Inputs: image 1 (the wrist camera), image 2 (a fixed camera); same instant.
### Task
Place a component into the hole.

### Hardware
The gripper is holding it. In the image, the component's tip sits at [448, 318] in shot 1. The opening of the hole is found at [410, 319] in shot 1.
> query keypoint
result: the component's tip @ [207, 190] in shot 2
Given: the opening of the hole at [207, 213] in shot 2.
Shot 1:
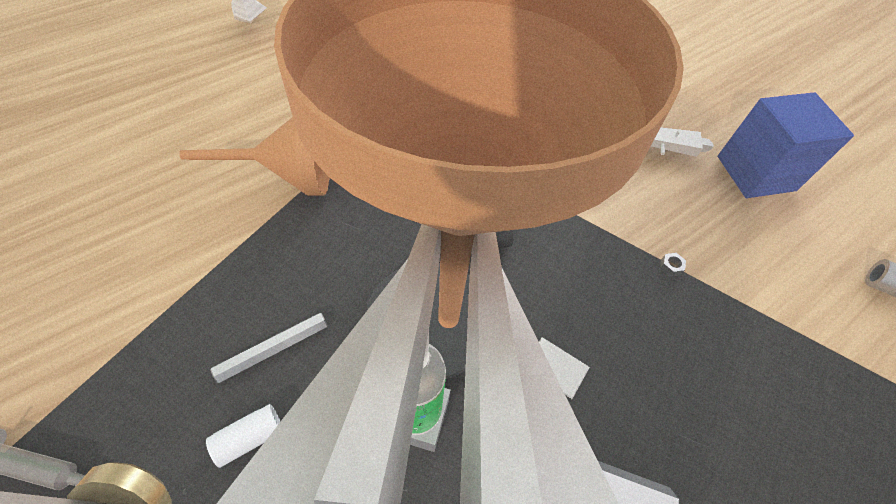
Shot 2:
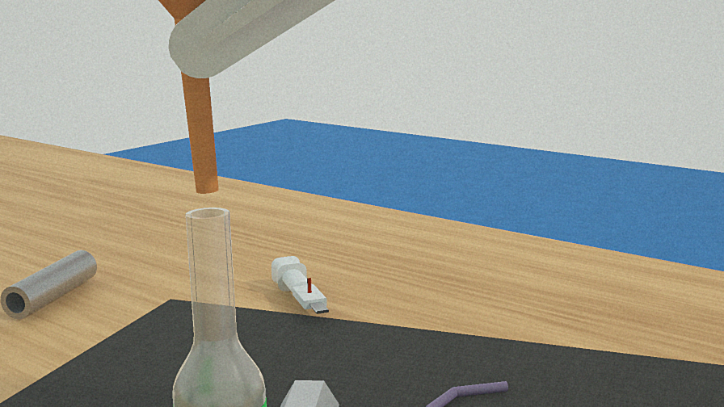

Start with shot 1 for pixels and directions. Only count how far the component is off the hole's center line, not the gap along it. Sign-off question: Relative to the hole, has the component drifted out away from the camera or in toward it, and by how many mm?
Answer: In toward the camera, 1.2 mm
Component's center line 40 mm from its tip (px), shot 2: [191, 37]
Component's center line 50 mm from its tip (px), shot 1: [460, 206]
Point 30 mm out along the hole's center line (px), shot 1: [406, 267]
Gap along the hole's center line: 3.1 mm
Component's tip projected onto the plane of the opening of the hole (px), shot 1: [448, 323]

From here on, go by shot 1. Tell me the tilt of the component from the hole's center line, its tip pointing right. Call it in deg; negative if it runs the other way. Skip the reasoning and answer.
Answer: -0.5
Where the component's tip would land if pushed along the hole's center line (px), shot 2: [208, 202]

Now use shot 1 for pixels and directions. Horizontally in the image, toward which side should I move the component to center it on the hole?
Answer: The left.

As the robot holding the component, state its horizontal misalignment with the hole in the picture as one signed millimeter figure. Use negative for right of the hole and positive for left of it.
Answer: -11.1 mm

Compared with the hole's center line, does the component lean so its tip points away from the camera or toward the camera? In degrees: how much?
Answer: Toward, 2.3°

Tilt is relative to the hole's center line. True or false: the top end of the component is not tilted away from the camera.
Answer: False
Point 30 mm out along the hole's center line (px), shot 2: [199, 95]
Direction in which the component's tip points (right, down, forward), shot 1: [-0.05, 0.57, 0.82]

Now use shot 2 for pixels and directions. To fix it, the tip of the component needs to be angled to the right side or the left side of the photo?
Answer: It needs to be angled to the left side.

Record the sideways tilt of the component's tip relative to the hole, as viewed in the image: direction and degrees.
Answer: Right, 2.3°
